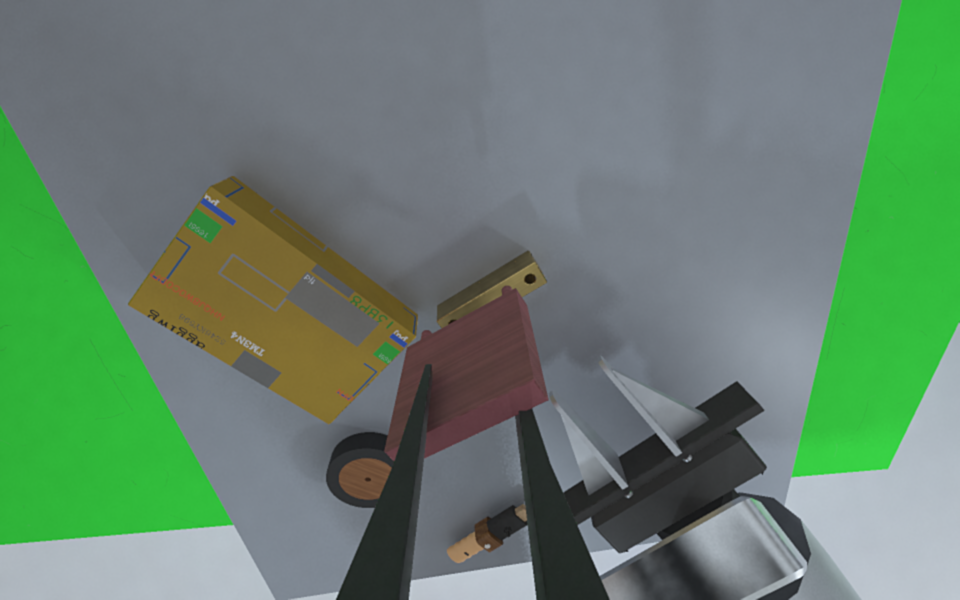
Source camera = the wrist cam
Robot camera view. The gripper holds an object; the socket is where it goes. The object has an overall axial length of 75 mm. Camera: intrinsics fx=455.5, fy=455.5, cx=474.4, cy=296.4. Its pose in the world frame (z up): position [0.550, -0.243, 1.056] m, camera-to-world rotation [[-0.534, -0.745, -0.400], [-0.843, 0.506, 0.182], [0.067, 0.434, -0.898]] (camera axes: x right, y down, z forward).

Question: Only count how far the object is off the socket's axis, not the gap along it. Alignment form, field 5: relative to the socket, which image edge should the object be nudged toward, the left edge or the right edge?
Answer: Right edge
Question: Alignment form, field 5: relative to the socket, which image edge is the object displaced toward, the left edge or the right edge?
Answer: Left edge
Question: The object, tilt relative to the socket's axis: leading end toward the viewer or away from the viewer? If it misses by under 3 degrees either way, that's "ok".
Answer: ok
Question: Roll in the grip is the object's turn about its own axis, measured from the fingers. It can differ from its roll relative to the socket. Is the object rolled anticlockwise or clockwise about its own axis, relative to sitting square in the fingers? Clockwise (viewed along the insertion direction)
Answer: anticlockwise
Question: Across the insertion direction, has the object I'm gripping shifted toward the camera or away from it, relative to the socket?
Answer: It has shifted toward the camera.
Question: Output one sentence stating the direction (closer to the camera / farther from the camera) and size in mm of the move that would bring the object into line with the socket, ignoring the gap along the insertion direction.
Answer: Move it 3.2 mm farther from the camera.
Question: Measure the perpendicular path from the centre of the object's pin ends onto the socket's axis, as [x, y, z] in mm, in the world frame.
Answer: [-8.1, -10.5, 0.0]
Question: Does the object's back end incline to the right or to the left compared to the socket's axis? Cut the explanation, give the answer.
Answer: left
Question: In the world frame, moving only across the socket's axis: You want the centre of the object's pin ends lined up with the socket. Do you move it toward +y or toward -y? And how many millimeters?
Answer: -y, 10.5 mm
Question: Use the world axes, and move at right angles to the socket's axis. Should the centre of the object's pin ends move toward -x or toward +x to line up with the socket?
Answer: -x
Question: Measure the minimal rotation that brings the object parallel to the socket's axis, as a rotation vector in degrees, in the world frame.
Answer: [4, 0, 0]
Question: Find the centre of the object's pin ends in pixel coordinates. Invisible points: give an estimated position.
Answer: [465, 312]
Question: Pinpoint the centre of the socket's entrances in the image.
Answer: [491, 302]
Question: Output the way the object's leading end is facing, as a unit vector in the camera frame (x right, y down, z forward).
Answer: [-0.01, -0.47, 0.88]
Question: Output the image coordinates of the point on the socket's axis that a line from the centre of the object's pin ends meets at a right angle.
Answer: [493, 313]
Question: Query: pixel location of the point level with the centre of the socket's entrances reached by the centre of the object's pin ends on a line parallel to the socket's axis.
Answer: [464, 300]
